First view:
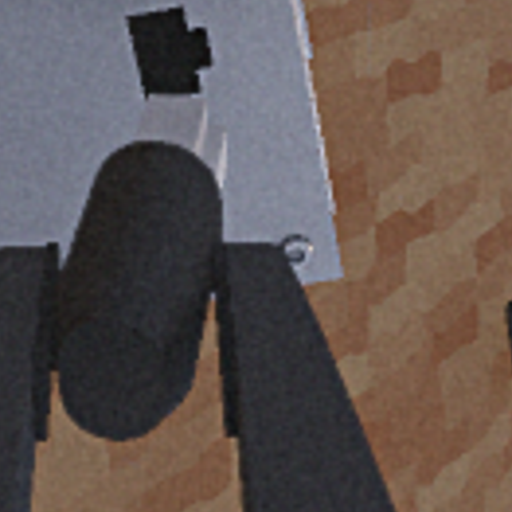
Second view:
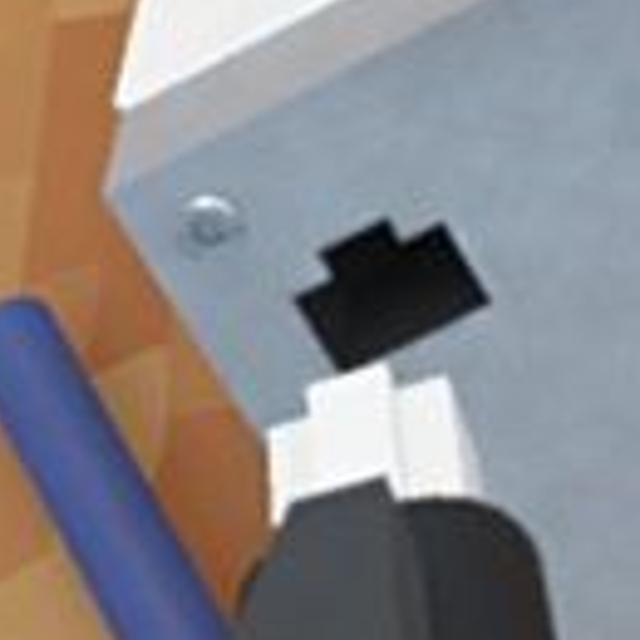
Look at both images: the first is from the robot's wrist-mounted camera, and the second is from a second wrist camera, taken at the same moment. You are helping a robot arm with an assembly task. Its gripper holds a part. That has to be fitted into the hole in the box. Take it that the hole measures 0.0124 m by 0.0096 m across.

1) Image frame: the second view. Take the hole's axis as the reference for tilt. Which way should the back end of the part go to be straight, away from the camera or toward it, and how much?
Toward the camera, 7 degrees.
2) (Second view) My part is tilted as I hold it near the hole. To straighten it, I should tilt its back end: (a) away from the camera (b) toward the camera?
b
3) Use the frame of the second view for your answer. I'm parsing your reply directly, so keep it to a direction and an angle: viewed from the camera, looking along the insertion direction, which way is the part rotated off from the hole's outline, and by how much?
clockwise 11°
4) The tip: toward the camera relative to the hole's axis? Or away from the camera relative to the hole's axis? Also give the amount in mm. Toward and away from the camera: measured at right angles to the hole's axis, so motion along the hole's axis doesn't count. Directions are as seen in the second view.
Toward, 1.5 mm
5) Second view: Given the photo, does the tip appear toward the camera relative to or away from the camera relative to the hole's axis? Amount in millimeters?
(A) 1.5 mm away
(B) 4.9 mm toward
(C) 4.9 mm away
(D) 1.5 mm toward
D
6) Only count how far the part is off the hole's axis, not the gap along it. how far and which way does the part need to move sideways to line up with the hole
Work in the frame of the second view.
1.2 mm right
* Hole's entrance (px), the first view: (164, 54)
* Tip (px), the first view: (178, 140)
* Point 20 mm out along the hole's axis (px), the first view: (163, 130)
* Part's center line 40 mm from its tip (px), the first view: (115, 367)
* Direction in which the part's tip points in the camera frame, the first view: [0.15, -0.39, 0.91]
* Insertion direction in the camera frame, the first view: [0.01, -0.36, 0.93]
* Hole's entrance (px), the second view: (391, 300)
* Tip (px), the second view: (373, 441)
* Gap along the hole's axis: 23.6 mm
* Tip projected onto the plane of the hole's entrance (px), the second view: (374, 281)
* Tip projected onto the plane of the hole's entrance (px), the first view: (178, 49)
